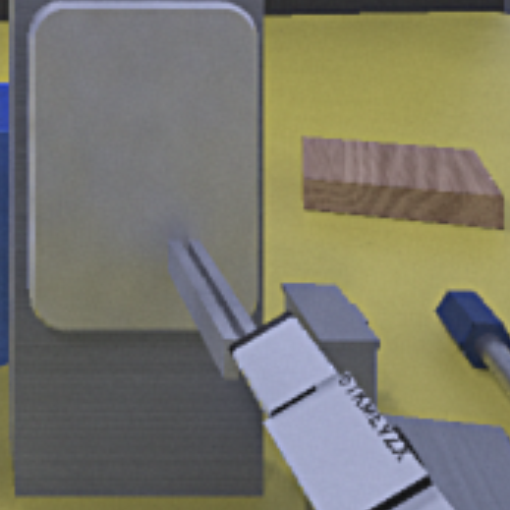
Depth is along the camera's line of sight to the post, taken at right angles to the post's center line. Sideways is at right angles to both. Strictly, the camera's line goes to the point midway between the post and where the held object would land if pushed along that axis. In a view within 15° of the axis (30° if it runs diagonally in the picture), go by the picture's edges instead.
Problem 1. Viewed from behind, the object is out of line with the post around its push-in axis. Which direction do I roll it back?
Clockwise

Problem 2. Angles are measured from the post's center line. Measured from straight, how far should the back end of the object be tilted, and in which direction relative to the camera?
9°, toward the camera

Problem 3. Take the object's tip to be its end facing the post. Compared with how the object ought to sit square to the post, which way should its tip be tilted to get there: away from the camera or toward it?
Away from the camera

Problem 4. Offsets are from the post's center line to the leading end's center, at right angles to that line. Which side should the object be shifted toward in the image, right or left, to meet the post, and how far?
Left, 4.6 mm
